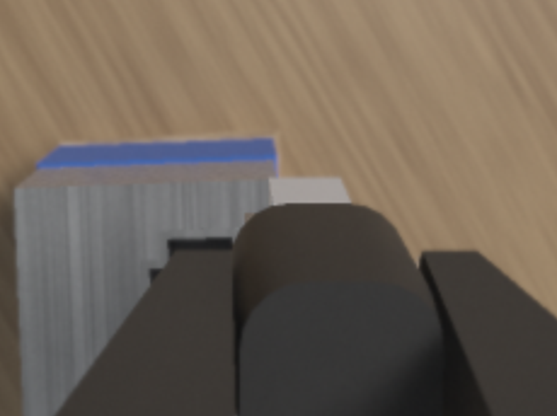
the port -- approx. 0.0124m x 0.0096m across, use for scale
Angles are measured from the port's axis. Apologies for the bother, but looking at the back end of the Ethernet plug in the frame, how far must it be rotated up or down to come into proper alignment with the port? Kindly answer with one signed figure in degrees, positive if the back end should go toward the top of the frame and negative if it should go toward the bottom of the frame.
+5°
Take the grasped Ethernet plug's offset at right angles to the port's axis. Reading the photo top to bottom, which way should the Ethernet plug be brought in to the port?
Toward the bottom
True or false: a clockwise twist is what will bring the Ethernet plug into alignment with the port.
False
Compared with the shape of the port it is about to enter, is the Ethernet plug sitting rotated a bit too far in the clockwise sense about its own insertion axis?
Yes
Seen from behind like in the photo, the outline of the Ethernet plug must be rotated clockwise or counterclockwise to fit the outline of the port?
counterclockwise
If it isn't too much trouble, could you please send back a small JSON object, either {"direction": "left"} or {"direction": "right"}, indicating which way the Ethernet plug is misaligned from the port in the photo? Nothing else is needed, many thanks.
{"direction": "right"}
